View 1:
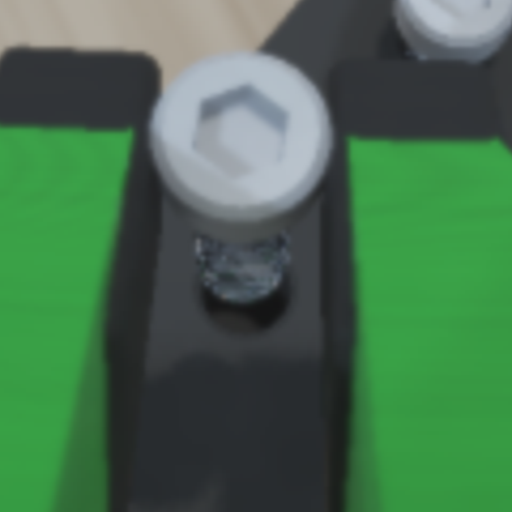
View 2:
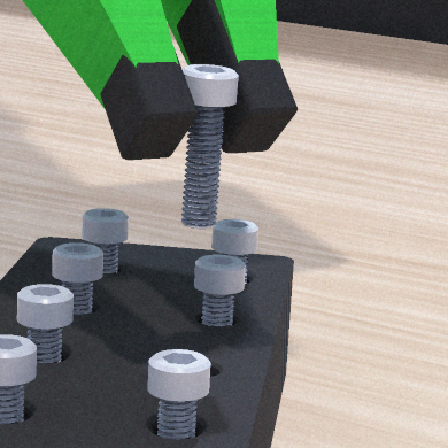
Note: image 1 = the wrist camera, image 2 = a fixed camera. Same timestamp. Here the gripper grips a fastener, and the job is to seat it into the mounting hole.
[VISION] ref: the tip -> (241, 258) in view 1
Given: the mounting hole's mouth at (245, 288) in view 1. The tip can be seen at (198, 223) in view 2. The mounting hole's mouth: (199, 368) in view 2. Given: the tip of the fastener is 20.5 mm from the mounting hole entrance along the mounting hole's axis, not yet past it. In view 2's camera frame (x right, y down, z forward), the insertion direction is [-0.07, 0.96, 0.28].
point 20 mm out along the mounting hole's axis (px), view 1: (245, 217)
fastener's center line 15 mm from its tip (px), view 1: (241, 177)
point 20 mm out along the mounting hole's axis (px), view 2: (206, 232)
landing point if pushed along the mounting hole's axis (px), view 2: (191, 362)
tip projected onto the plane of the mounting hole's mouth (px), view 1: (242, 324)
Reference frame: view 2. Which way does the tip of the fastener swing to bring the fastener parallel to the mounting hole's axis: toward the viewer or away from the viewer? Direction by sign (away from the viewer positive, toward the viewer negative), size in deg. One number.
-2.1
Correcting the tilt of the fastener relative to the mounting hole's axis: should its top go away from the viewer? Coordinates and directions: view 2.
yes
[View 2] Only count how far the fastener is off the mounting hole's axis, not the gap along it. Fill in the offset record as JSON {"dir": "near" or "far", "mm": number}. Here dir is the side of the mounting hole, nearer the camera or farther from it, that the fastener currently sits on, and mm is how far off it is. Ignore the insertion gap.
{"dir": "far", "mm": 2.2}
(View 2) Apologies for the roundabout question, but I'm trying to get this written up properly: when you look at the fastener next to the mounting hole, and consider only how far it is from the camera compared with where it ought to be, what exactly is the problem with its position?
It's too far from the camera
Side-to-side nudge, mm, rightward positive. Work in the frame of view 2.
1.1 mm
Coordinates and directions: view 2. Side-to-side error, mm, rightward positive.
-1.1 mm
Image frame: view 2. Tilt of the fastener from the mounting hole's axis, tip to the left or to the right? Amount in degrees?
1.3° left
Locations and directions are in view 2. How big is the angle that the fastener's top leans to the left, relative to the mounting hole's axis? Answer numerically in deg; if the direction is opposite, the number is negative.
-1.3
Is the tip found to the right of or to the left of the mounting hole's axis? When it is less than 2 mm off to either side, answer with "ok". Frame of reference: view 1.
ok
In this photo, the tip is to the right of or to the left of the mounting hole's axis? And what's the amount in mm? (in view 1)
0.2 mm left
